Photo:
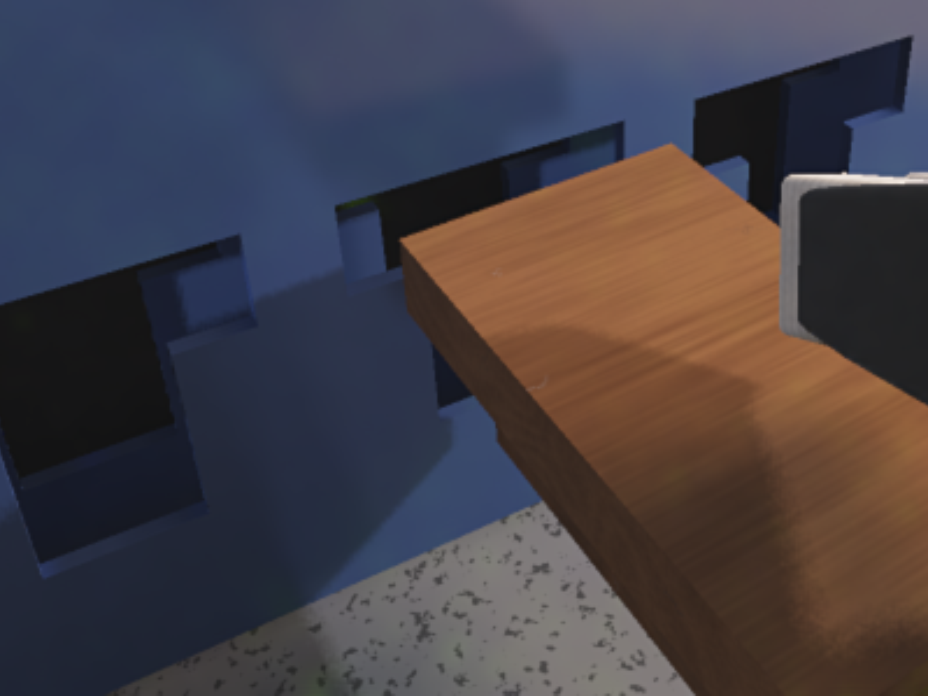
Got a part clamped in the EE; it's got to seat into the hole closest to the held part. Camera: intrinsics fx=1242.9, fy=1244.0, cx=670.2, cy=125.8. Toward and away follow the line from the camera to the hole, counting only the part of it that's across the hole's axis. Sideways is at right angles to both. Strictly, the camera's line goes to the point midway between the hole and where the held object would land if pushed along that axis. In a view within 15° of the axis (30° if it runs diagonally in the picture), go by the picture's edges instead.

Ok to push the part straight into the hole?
No. Tilt the part's back end 2° left and 2° closer to the camera, pivoting on its tip. Move the part 3.5 mm left and 5.5 mm farther from the camera. Then slide it straight in.
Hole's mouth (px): (496, 286)
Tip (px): (543, 304)
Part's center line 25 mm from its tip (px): (643, 411)
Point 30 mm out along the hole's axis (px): (592, 405)
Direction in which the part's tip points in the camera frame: [-0.58, -0.44, 0.69]
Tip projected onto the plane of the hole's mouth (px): (497, 250)
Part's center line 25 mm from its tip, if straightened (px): (633, 413)
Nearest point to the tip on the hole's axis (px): (541, 341)
